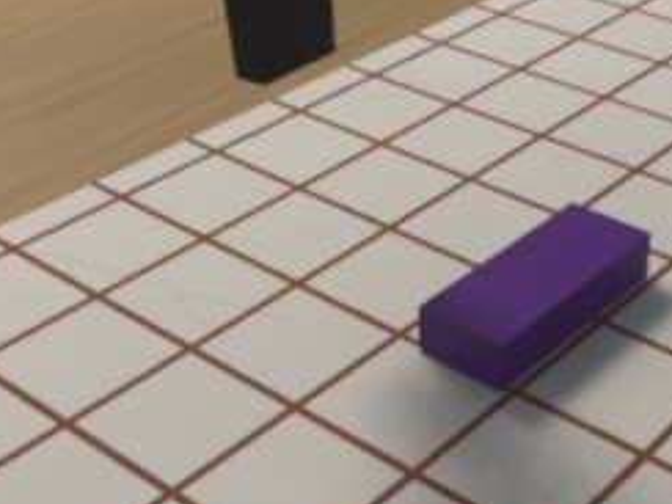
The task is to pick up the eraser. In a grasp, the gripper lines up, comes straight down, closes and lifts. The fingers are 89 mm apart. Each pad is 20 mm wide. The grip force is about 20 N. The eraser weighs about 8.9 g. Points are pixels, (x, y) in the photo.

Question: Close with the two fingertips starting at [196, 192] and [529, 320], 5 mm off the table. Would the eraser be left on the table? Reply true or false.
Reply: true
